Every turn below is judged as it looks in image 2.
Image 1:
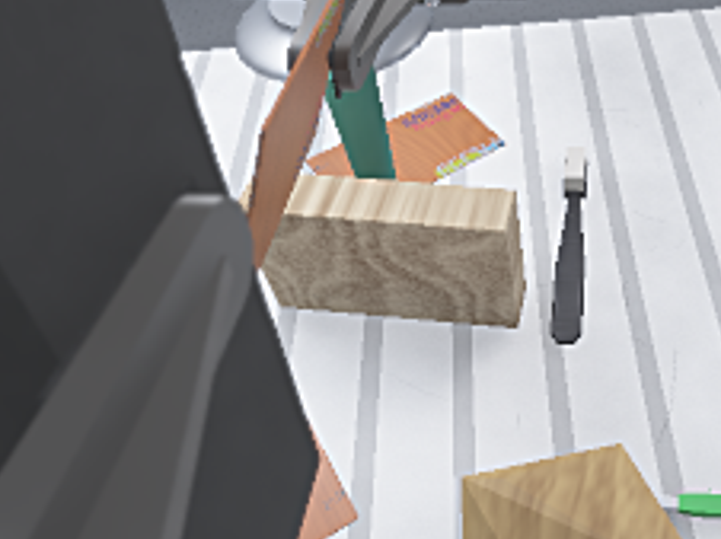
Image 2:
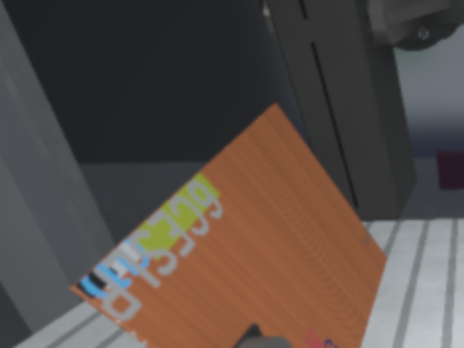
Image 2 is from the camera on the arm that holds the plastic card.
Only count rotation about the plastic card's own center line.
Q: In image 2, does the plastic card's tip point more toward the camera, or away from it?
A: Away
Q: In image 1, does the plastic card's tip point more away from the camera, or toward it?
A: Toward
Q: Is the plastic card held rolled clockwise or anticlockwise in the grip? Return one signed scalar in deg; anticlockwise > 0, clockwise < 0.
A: 20
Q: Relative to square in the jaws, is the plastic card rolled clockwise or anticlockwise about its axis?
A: Anticlockwise
